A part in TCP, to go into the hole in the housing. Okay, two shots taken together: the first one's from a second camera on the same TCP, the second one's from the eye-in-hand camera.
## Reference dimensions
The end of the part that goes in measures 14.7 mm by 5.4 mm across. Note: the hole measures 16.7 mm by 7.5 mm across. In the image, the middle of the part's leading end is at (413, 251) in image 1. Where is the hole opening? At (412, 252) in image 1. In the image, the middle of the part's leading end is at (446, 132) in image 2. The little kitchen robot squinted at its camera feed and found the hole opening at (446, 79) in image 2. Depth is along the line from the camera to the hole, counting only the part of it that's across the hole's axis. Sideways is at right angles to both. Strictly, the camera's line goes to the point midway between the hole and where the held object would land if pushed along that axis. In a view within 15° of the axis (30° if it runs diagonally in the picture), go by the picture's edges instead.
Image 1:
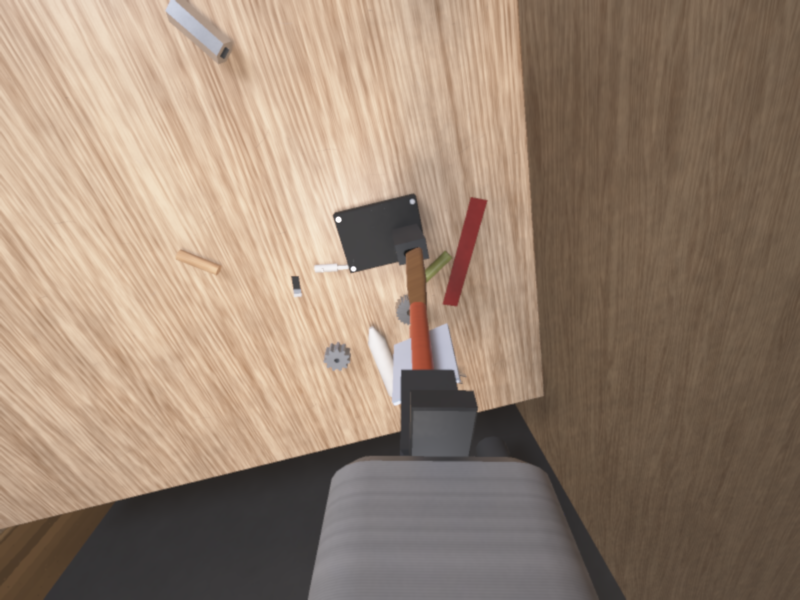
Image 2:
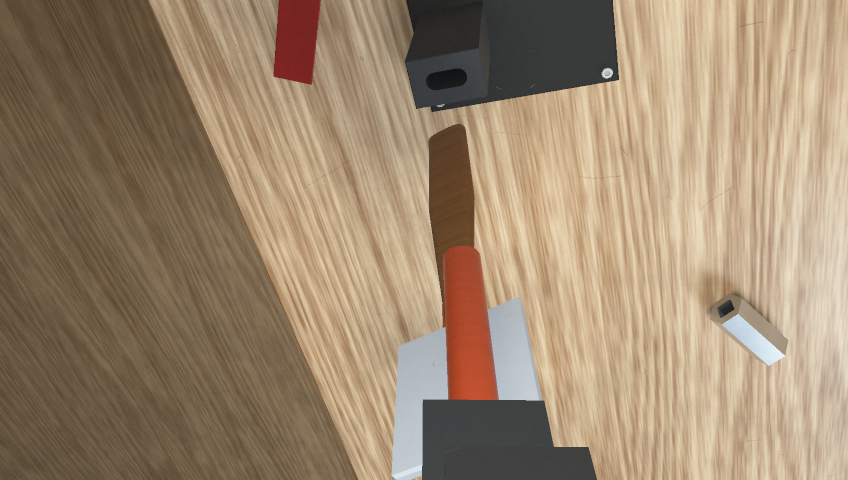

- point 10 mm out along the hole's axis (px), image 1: (413, 255)
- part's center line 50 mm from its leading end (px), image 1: (415, 276)
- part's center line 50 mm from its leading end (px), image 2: (450, 189)
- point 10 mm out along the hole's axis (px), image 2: (444, 88)
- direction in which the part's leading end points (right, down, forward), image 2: [0.01, -0.49, 0.87]
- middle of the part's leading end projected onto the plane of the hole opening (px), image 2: (451, 101)
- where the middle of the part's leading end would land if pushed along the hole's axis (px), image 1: (410, 242)

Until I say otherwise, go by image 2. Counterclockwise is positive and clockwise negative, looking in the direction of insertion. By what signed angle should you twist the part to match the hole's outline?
-15°

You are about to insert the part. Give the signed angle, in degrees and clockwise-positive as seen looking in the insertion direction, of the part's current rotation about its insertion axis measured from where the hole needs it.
-15°

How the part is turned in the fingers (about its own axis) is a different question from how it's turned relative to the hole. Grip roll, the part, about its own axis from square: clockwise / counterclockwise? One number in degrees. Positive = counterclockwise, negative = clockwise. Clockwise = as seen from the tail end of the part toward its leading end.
+27

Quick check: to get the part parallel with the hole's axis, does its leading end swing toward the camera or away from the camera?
toward

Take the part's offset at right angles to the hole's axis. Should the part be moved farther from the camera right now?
No

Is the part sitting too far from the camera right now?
Yes

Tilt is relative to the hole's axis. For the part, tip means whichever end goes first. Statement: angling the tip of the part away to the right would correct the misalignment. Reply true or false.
true

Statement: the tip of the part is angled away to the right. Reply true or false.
false
